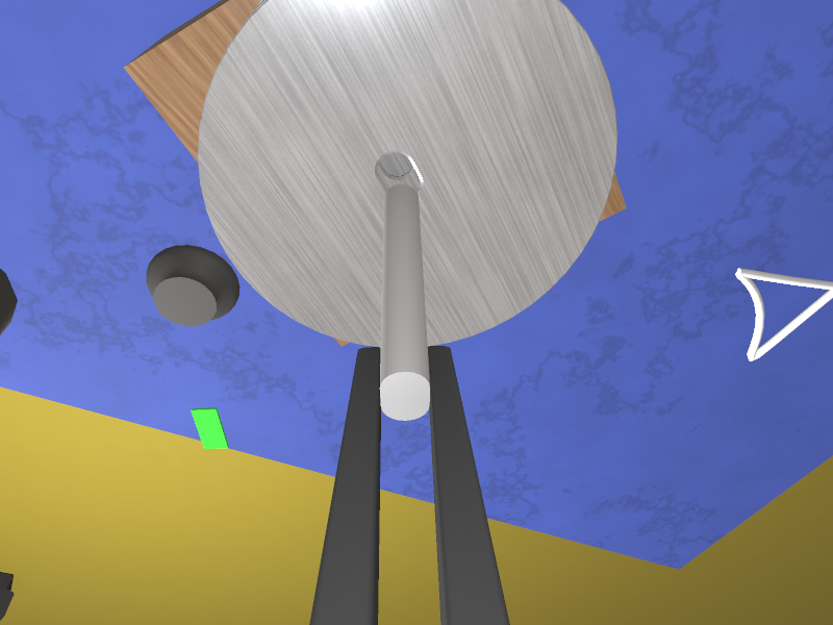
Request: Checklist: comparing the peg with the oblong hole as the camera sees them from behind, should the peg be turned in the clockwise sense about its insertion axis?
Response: No
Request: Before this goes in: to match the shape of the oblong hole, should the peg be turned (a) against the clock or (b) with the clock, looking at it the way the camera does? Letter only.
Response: a
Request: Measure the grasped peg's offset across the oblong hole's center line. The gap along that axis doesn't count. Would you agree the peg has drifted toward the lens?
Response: No
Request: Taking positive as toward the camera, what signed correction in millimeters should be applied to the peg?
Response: +5 mm
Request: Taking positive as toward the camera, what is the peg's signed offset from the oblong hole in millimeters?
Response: -5 mm
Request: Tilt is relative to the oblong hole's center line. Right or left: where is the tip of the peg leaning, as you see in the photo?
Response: right
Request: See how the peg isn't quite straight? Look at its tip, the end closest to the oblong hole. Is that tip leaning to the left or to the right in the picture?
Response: Right
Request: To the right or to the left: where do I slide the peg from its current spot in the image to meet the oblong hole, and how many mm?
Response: To the right, 1 mm
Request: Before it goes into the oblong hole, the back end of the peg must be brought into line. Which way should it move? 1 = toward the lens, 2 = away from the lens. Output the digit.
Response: 1
